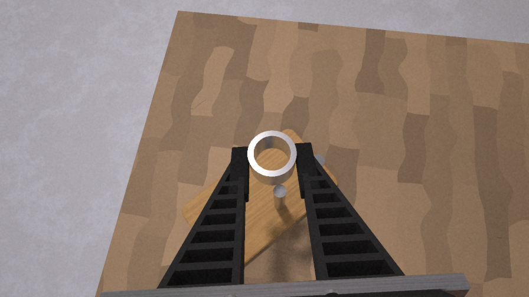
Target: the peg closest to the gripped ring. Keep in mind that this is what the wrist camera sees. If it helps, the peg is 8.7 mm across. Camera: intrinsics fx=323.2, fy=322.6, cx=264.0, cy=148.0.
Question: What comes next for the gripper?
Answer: Swing the gripped ring's top 2° down in the image, pivoting on its bottom. Shift the gripped ring 4.2 mm right and 10.2 mm down in the image. Then guide it straight on.
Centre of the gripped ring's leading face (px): (272, 163)
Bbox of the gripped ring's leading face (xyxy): [250, 143, 294, 185]
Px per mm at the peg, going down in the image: 1.5
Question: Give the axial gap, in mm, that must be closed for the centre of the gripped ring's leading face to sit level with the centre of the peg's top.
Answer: Unclear from nearly end-on: about 16 to 38 mm. A side view would help.
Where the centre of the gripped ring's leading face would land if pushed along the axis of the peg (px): (273, 175)
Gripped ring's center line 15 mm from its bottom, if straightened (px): (272, 156)
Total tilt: 2°
